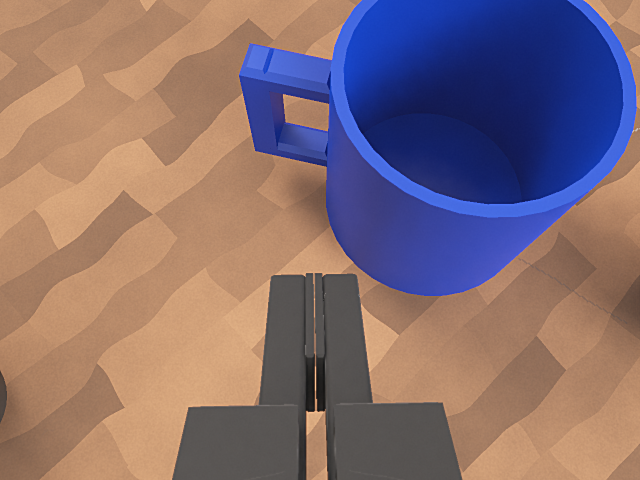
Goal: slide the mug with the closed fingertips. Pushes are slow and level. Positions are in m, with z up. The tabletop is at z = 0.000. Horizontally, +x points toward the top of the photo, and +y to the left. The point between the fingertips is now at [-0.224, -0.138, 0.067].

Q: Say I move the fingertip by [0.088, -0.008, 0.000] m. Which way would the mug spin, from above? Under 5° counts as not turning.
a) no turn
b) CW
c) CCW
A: b

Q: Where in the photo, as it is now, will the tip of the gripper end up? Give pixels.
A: [339, 22]
